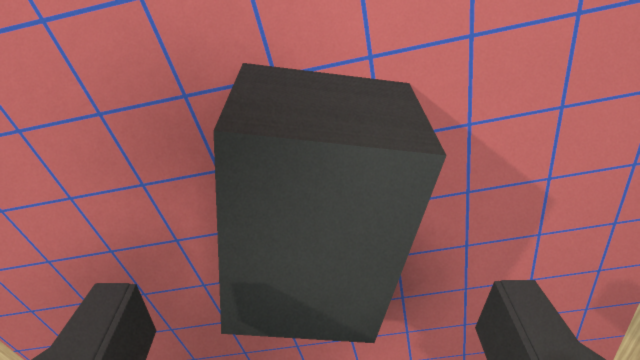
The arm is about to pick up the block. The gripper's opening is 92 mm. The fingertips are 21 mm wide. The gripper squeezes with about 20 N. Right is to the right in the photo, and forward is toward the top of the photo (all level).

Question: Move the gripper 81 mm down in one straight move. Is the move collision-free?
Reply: No.

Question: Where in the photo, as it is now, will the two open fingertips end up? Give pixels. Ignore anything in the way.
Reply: (211, 150) and (419, 150)

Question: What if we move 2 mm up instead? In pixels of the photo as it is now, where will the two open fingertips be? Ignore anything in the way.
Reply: (145, 313) and (485, 310)

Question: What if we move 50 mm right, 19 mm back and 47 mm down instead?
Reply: (324, 234) and (552, 232)

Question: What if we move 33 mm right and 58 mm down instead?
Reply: (282, 180) and (513, 179)

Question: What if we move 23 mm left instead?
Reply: (63, 308) and (400, 305)

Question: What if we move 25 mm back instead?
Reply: (168, 355) and (462, 352)
